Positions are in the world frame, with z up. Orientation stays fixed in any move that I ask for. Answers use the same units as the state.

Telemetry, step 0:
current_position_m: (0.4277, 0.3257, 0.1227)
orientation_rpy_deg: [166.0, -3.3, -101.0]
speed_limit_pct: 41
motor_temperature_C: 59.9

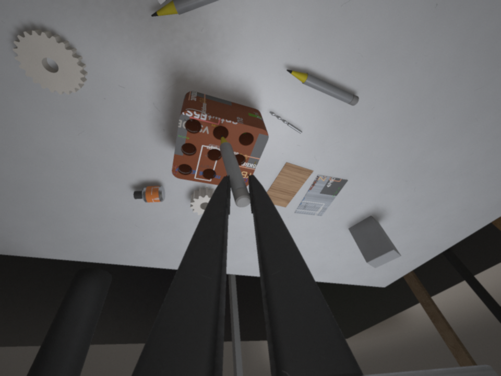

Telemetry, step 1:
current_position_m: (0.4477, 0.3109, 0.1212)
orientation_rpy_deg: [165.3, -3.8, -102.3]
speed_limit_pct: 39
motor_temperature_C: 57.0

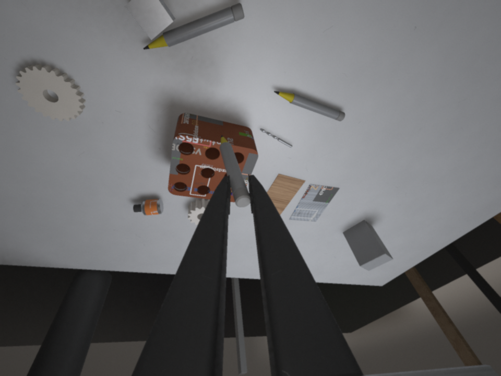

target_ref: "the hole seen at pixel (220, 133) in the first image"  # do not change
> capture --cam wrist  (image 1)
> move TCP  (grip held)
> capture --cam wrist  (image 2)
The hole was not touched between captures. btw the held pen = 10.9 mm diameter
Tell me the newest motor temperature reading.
57.0 C
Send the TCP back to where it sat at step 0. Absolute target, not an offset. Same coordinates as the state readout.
(0.4277, 0.3257, 0.1227)
